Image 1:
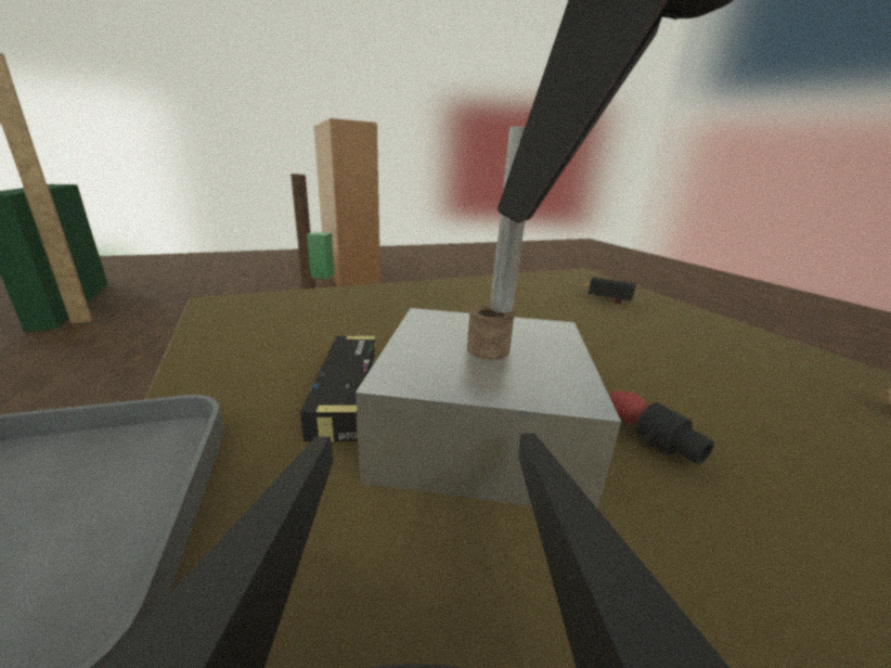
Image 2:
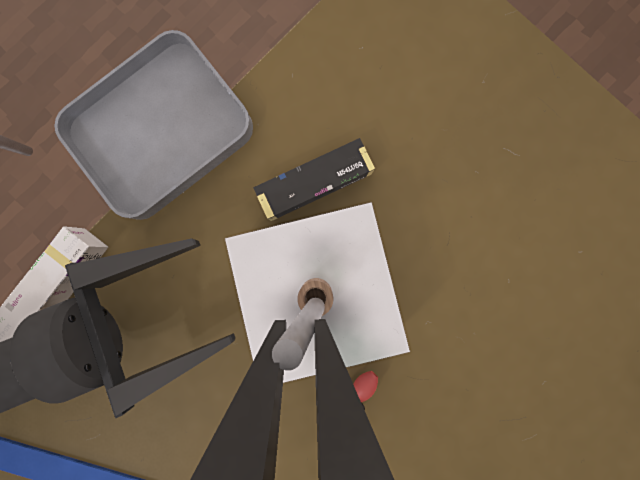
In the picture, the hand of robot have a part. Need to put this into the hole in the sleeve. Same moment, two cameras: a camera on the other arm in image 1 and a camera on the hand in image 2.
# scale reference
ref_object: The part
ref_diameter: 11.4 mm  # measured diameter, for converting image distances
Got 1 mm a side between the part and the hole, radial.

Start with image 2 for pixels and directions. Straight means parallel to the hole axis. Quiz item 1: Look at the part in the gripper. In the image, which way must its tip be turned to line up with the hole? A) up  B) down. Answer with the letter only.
B

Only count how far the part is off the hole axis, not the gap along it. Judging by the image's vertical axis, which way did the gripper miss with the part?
Down

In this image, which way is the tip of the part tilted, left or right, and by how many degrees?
Right, 6.0 degrees

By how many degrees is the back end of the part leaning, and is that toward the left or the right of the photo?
6.0°, toward the left.

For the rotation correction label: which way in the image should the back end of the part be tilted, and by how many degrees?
Right, 6.0°
